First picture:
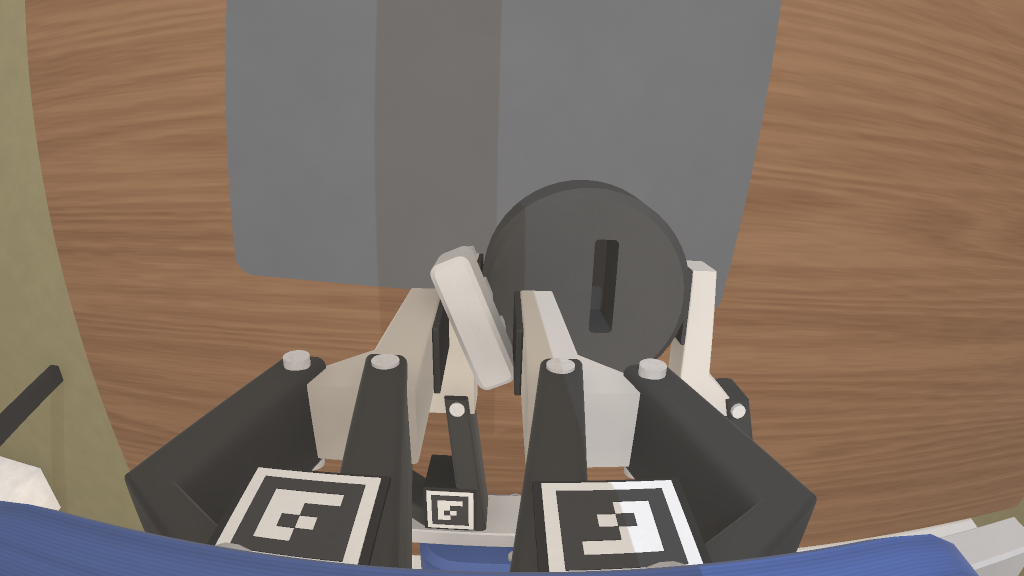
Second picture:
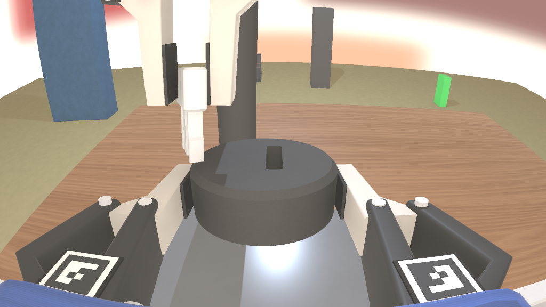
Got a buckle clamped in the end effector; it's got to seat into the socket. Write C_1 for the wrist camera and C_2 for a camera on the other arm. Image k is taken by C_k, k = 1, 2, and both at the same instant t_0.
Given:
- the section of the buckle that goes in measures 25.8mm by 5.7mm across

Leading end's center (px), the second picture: (192, 154)
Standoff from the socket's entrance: 1 mm
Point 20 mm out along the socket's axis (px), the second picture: (274, 108)
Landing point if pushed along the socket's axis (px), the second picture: (192, 157)
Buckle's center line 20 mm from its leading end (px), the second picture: (190, 105)
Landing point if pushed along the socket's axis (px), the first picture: (480, 287)
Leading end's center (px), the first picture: (479, 288)

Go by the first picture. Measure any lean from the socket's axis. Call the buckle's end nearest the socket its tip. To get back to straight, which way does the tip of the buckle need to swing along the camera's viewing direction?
Toward the camera

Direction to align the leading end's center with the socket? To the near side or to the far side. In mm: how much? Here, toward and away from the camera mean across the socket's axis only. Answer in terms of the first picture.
5 mm to the far side

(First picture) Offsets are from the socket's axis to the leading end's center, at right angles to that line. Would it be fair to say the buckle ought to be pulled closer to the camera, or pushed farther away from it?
pushed
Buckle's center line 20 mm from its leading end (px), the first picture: (476, 307)
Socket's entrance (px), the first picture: (603, 287)

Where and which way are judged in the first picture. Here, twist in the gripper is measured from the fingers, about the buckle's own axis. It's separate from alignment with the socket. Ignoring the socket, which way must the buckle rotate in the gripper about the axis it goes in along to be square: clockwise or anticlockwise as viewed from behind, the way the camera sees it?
clockwise

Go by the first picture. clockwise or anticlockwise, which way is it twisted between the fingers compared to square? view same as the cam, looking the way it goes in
anticlockwise
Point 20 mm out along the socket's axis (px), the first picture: (615, 312)

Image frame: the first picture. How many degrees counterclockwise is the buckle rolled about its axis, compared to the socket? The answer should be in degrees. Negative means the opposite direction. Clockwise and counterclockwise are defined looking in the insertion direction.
23
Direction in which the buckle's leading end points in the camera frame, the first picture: [-0.02, -0.22, 0.97]
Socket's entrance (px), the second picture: (274, 156)

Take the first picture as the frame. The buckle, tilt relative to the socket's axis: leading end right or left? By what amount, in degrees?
2° left

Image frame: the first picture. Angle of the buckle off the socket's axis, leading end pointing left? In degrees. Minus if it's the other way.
2
